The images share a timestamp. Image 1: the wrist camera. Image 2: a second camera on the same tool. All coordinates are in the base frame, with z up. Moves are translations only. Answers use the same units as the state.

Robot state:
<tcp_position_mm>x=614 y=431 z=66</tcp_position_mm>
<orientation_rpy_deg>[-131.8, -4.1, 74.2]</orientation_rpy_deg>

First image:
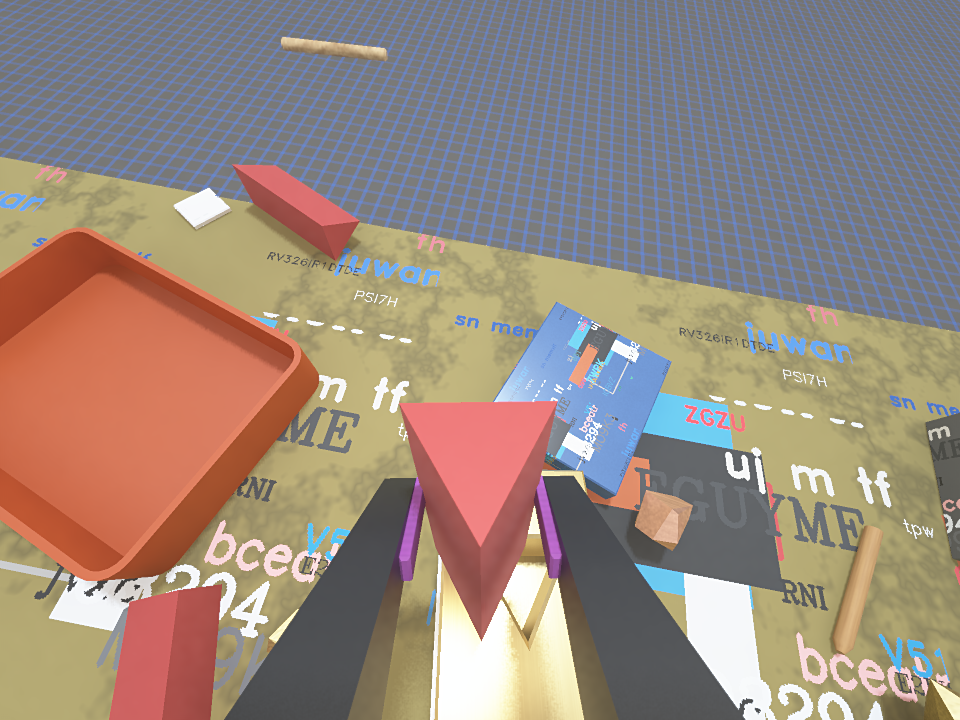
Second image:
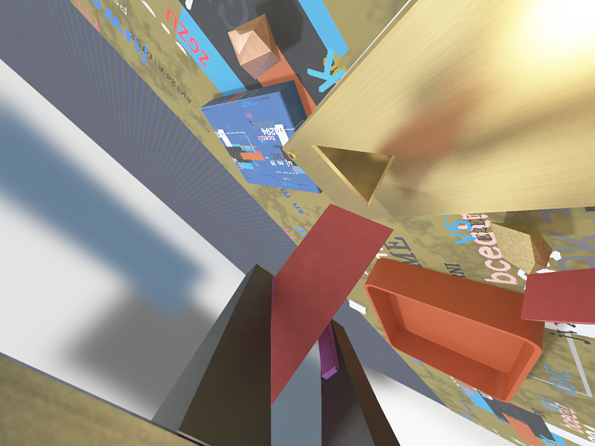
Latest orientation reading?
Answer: [-131.8, -4.1, 74.2]
